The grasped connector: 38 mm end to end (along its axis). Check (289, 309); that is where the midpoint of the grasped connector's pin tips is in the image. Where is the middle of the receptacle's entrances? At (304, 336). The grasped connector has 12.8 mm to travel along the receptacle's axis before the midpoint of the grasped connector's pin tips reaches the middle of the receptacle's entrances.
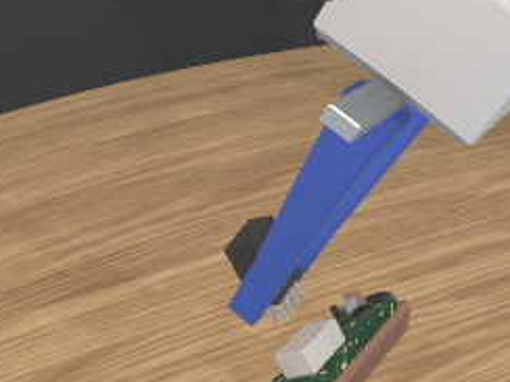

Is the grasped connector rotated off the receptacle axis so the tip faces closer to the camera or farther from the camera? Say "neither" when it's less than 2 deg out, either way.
Farther

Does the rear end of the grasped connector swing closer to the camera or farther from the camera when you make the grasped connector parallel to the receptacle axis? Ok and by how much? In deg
Farther, 12 deg

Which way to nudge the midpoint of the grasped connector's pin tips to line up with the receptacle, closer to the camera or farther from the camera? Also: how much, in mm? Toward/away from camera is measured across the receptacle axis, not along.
Unclear from this view: somewhere between 3.0 mm closer and 9.0 mm farther. A closer look or another angle would help.

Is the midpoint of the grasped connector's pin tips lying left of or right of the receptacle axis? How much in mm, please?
Left, 0.2 mm

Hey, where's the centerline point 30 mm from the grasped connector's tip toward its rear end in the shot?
(256, 247)

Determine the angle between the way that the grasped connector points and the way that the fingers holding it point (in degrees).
53 deg

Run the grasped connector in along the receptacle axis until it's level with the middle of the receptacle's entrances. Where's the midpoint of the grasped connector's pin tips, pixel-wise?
(303, 336)

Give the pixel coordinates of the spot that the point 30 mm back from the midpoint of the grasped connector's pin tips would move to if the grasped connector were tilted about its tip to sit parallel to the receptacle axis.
(254, 243)

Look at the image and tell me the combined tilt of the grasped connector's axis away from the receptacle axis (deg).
12 deg
